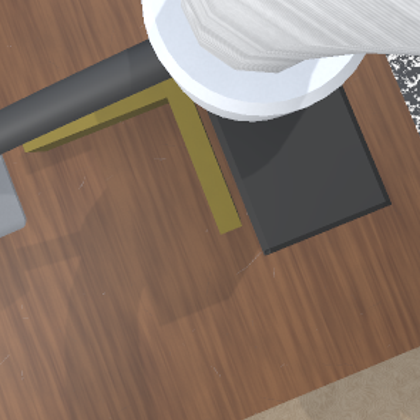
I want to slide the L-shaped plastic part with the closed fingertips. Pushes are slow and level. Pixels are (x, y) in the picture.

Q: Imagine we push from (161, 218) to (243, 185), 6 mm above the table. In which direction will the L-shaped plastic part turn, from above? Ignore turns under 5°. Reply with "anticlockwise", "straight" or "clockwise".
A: anticlockwise
